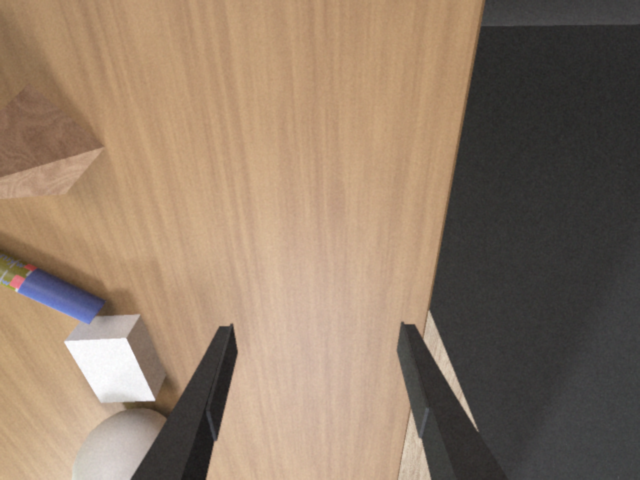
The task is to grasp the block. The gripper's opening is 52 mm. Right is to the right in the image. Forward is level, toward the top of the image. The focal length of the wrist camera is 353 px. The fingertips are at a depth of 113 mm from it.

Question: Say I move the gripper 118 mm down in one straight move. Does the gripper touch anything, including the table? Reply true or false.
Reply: true

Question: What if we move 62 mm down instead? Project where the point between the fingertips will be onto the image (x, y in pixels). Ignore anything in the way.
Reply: (316, 238)

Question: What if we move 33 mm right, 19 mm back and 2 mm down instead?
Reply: (410, 370)
